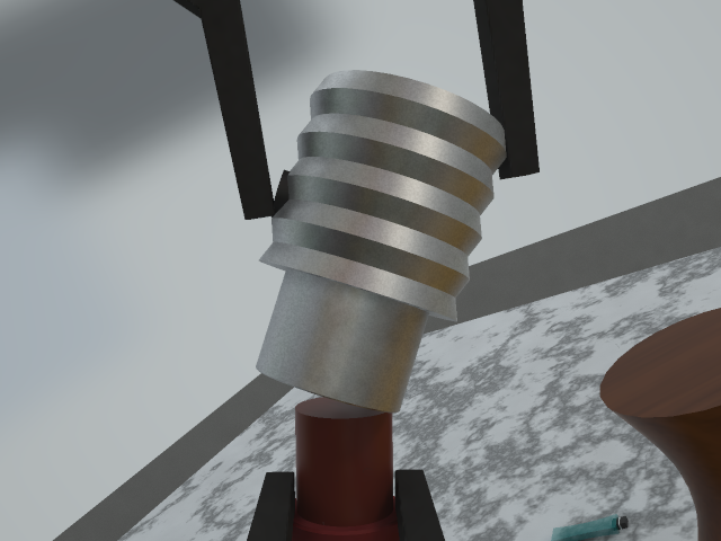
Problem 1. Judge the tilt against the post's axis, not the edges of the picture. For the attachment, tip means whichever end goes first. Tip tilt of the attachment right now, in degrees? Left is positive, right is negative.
+18°
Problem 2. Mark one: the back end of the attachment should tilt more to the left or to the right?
left
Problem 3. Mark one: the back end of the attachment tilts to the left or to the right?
right
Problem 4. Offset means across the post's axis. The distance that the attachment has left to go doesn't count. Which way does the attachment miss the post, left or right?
left
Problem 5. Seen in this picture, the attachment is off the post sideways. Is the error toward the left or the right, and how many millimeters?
Toward the left, 4 mm
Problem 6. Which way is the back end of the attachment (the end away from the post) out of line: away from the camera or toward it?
Away from the camera
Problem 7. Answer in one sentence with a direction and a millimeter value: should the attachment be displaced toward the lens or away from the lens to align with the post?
It should be displaced 11 mm away from the lens.
